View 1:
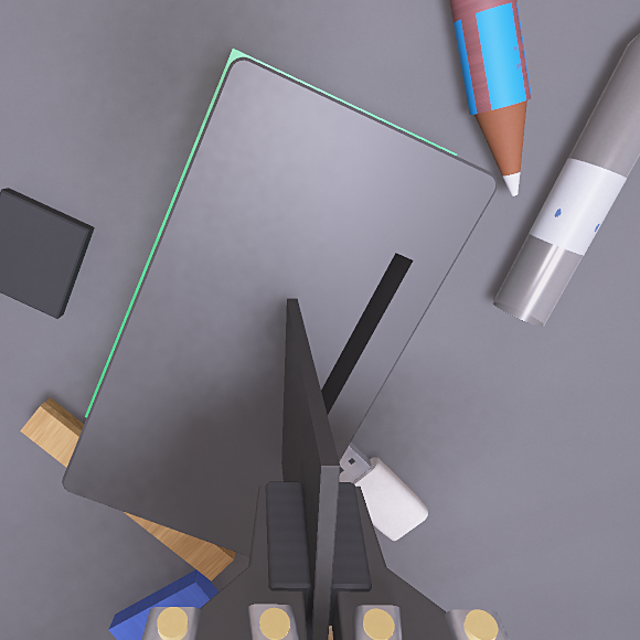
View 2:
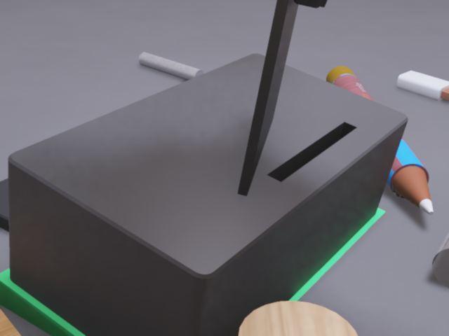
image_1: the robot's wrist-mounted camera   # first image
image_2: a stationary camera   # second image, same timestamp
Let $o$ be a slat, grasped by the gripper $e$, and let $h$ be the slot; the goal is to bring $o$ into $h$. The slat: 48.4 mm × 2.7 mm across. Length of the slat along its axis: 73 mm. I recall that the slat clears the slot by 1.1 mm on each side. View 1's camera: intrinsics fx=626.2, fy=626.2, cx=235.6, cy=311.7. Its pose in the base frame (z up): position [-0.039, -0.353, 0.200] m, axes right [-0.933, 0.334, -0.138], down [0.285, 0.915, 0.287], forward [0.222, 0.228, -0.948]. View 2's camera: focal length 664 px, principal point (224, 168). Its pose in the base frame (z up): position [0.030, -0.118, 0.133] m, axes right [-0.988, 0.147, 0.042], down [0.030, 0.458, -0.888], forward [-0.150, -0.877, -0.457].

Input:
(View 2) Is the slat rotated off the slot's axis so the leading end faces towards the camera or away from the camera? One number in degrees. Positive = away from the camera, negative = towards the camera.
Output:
0
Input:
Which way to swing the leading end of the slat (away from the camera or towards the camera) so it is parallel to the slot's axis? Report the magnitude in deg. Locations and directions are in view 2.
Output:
0 degrees
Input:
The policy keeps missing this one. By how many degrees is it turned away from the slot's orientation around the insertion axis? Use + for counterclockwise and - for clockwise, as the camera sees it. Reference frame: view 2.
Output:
23°
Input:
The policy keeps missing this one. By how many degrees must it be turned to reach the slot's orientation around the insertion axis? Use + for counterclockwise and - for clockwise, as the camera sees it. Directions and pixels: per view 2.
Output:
-23°
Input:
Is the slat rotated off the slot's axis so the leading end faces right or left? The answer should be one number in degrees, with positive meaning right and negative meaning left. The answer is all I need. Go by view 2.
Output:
0
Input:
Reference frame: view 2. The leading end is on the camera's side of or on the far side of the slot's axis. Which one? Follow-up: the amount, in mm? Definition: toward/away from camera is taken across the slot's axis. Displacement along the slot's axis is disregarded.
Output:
11.6 mm to the camera's side
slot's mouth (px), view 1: (356, 343)
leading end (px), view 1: (289, 384)
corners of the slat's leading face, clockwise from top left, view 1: (286, 298), (297, 298), (291, 463), (281, 463)
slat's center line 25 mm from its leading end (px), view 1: (296, 434)
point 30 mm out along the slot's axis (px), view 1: (380, 398)
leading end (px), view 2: (256, 153)
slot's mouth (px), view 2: (315, 149)
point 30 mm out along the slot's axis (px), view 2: (339, 61)
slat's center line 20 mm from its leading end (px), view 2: (269, 93)
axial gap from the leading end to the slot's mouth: 0.2 mm
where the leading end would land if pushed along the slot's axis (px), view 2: (256, 153)
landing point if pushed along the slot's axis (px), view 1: (289, 384)
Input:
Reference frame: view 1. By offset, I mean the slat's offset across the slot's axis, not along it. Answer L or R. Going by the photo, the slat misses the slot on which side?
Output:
L
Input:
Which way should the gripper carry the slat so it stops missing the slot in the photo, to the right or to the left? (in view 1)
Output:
It should carry it to the right.
